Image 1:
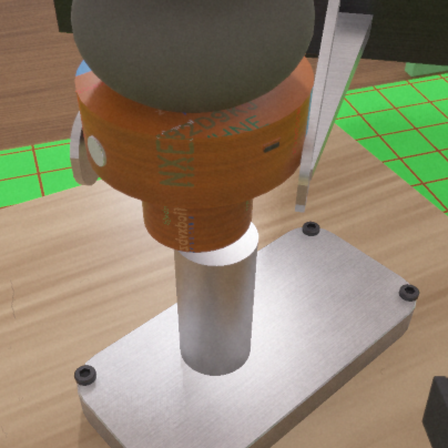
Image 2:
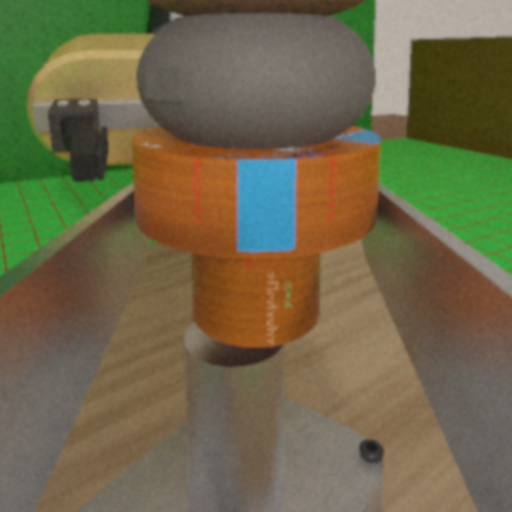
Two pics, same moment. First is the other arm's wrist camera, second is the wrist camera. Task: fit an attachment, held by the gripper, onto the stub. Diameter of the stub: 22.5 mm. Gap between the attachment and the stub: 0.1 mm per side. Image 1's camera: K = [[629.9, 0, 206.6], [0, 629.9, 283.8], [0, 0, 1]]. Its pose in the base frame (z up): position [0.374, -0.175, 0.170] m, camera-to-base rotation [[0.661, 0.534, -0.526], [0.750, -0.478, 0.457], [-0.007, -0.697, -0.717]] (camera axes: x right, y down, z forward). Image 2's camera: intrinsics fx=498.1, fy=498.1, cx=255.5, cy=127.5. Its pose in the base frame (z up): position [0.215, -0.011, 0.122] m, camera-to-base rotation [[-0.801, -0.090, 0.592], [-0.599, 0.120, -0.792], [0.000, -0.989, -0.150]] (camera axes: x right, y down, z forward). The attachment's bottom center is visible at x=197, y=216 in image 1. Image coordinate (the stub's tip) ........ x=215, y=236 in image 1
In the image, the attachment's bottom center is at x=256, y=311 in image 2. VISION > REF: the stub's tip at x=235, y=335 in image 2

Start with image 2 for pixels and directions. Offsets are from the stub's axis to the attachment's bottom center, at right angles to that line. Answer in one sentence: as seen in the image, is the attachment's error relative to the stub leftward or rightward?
Its error is rightward.
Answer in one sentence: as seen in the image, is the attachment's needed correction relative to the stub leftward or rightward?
Its needed correction is leftward.
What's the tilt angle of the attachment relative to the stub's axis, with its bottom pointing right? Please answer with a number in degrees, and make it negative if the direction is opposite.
0
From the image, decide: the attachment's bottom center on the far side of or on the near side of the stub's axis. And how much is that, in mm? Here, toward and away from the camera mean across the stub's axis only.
Near side, 0.2 mm
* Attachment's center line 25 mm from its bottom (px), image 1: x=195, y=132
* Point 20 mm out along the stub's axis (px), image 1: x=215, y=174
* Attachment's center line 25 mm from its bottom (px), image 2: x=256, y=202
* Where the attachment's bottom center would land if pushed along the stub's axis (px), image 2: x=256, y=335
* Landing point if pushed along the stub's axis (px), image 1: x=198, y=233
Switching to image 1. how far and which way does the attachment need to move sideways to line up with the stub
4.6 mm right
